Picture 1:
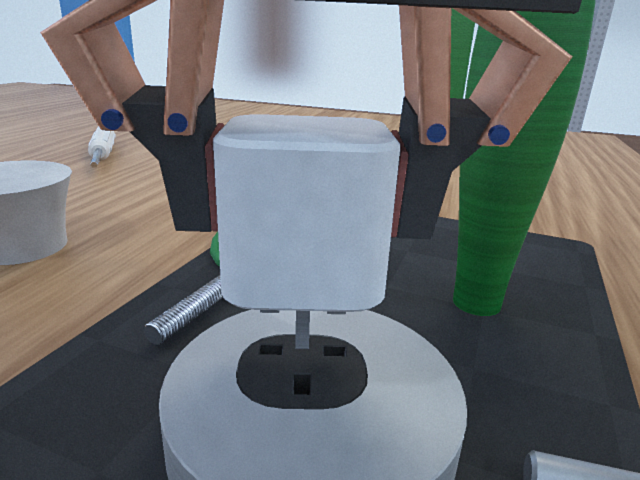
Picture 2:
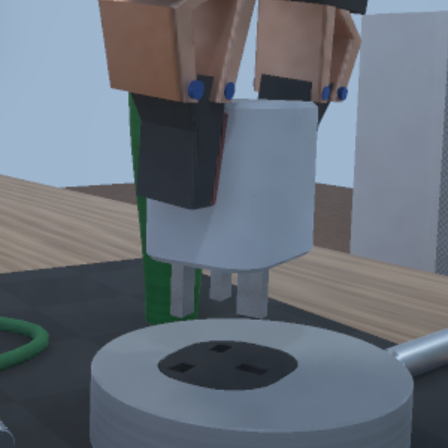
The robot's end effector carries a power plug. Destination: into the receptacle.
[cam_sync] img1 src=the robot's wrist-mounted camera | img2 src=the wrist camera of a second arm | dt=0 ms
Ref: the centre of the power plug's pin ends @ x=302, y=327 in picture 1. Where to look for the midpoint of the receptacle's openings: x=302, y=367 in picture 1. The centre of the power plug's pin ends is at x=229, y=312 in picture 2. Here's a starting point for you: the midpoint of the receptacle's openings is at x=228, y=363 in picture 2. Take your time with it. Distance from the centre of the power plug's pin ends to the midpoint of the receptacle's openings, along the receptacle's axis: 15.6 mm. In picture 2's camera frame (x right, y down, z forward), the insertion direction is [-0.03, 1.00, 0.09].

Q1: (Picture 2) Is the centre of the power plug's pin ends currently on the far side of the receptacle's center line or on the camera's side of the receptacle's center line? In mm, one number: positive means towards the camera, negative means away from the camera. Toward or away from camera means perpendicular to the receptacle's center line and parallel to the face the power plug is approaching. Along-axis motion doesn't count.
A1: 0

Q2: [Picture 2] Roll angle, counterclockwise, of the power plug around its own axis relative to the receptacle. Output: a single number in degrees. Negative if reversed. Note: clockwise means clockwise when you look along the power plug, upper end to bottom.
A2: 0

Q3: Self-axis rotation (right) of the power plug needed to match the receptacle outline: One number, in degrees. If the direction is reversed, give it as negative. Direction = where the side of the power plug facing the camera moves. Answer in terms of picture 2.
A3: 0
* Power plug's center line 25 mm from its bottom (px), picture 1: x=304, y=256
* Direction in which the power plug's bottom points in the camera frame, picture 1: [-0.04, 0.91, 0.41]
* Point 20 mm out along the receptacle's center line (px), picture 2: x=231, y=297
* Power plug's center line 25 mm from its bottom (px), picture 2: x=232, y=228
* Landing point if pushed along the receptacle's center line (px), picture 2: x=227, y=363
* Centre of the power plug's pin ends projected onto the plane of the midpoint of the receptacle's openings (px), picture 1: x=301, y=367
